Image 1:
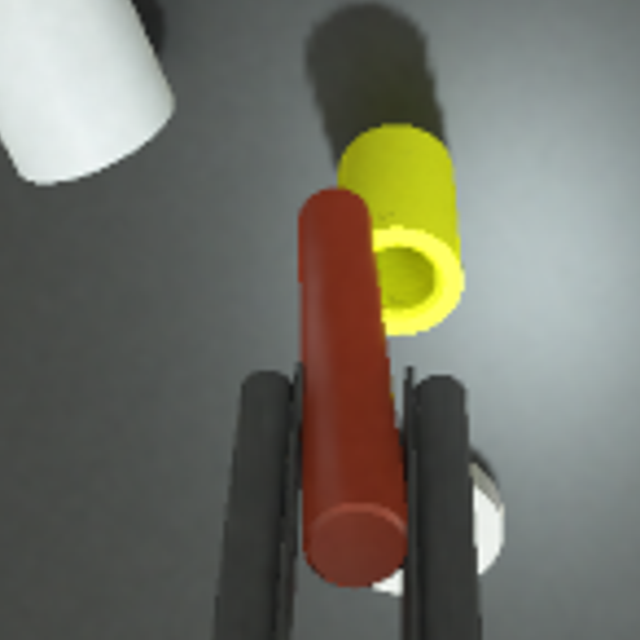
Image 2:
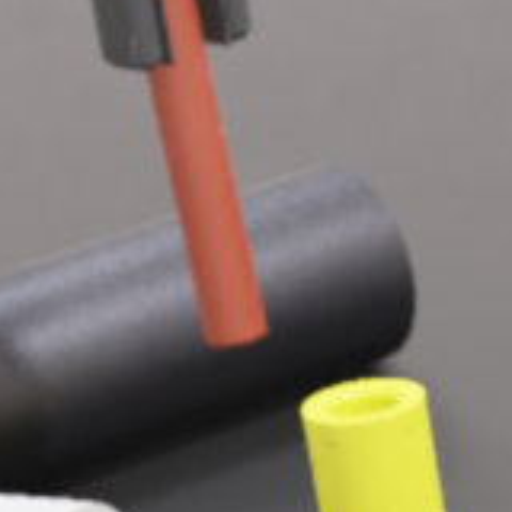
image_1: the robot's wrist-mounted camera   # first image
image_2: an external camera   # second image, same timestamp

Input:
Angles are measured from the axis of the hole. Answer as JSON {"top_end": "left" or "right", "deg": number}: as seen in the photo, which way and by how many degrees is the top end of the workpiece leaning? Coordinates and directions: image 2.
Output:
{"top_end": "left", "deg": 2}
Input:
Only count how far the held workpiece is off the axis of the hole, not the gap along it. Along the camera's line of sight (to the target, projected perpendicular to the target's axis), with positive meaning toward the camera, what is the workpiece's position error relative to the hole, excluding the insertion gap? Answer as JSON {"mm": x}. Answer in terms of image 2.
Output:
{"mm": -7}
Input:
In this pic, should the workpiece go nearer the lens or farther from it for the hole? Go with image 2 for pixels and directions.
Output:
Nearer
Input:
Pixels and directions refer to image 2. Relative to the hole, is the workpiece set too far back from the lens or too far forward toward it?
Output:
Too far back from the lens, 7 mm.
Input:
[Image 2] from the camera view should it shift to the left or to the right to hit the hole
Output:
to the right
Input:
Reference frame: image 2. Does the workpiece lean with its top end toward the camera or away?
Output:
away
